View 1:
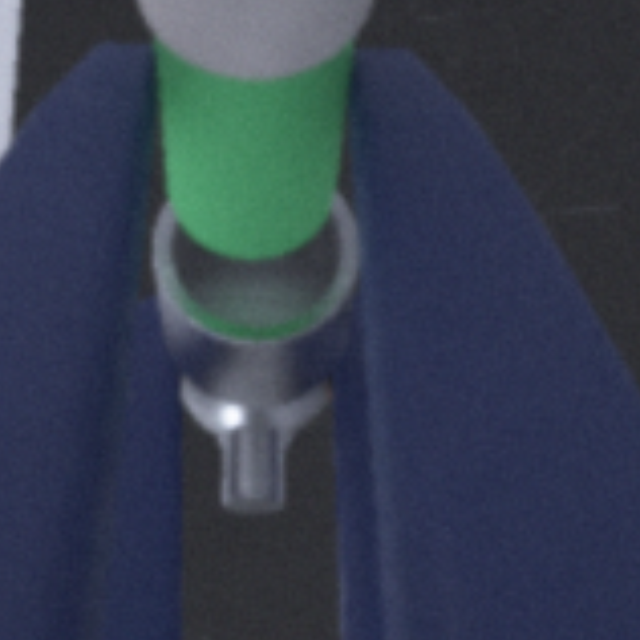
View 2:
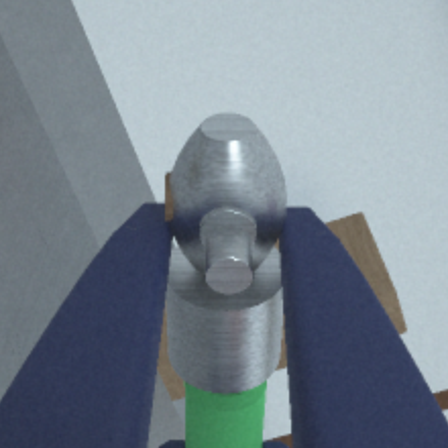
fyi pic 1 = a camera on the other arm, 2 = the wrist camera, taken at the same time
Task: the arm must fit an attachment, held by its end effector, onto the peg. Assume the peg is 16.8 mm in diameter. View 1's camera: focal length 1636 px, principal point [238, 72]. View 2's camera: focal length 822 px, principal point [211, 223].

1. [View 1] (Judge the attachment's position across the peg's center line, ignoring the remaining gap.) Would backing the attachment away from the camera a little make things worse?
No
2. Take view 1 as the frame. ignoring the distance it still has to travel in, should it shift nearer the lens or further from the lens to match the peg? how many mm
further from the lens, 2 mm
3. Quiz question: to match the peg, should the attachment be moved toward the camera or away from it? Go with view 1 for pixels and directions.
Away from it
